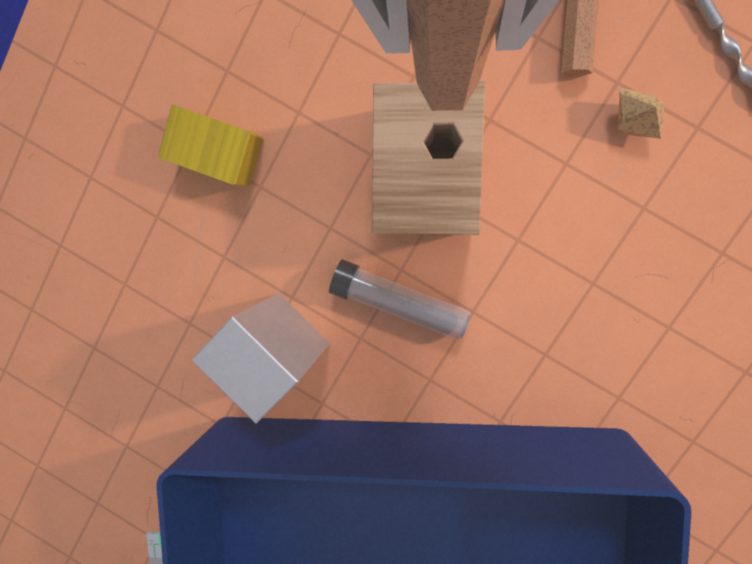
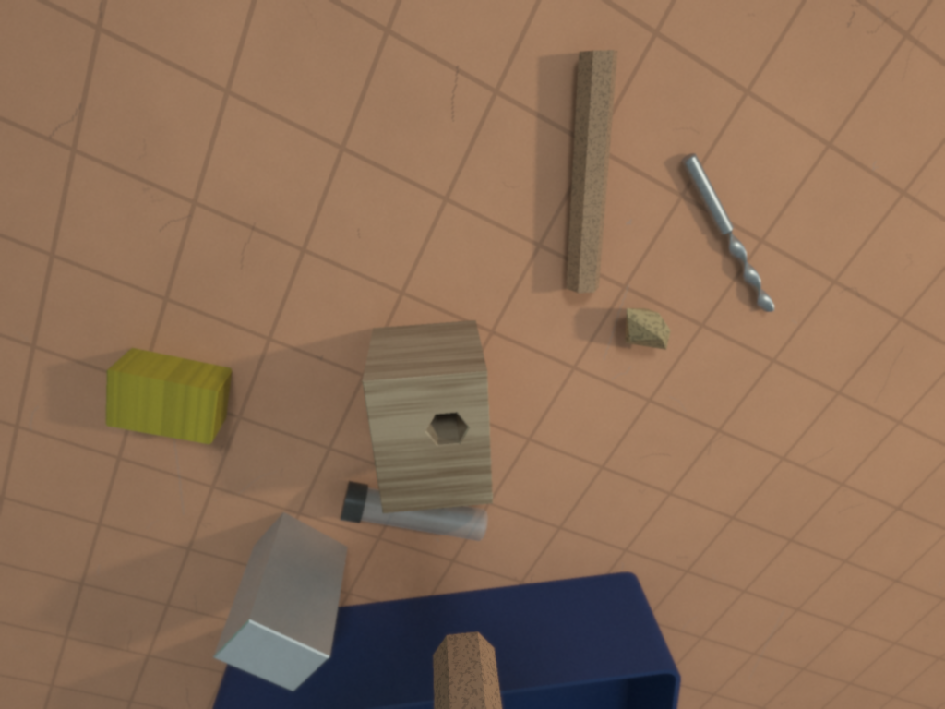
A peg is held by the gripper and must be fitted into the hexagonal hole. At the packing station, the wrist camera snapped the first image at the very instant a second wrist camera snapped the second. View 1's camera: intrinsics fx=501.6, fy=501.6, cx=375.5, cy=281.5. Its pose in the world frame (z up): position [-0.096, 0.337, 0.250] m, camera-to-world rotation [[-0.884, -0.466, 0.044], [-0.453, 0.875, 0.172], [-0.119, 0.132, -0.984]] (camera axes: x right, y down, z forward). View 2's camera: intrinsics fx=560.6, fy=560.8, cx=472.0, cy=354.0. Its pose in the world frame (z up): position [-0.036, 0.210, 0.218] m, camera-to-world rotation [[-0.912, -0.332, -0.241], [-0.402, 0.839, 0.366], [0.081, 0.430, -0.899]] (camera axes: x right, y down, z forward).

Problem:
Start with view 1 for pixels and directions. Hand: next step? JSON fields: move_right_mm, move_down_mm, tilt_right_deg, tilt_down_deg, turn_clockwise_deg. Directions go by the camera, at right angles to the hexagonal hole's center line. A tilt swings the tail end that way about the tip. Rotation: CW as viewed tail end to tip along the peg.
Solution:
{"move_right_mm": 0.0, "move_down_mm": 0.0, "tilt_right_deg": 0, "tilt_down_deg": 0, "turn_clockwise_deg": 0}
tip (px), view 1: (447, 82)
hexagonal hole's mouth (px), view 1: (442, 141)
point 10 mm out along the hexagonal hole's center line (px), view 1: (443, 137)
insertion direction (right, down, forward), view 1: [0.12, -0.13, 0.98]
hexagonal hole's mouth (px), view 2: (447, 429)
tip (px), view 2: (463, 651)
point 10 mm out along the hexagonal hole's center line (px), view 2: (448, 445)
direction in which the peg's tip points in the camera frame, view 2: [-0.08, -0.42, 0.90]
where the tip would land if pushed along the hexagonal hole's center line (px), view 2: (447, 429)
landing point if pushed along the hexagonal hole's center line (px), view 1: (442, 141)
